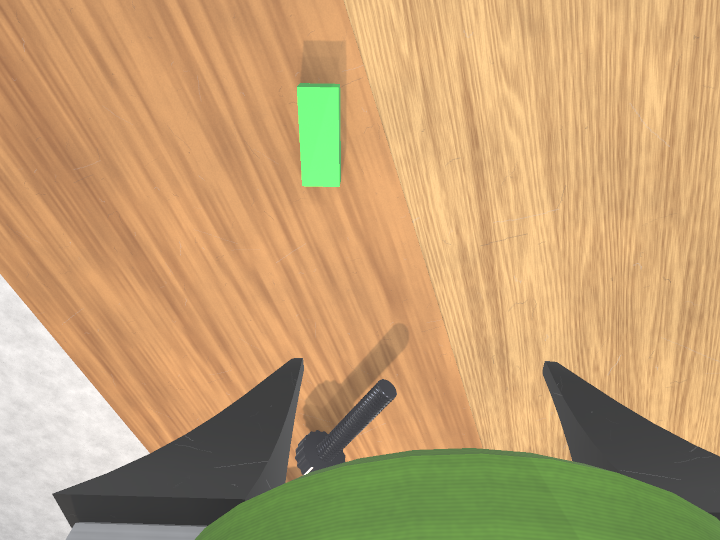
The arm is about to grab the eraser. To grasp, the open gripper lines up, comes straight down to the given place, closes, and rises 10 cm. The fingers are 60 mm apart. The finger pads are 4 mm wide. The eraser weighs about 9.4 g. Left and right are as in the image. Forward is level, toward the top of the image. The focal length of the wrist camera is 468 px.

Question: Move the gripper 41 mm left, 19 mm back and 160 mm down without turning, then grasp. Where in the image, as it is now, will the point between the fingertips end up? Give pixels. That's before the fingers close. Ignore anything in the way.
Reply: [327, 196]

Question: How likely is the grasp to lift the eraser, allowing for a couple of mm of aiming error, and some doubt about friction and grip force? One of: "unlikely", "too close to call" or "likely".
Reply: unlikely

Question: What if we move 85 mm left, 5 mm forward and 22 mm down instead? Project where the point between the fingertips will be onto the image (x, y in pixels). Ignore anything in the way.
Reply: [124, 292]

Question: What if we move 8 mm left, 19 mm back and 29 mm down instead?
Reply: [386, 347]

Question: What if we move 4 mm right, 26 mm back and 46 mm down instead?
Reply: [418, 332]

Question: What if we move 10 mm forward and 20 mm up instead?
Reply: [432, 396]

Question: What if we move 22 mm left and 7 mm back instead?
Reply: [333, 381]

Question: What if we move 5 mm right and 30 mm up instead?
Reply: [458, 470]

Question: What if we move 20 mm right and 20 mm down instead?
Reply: [485, 318]
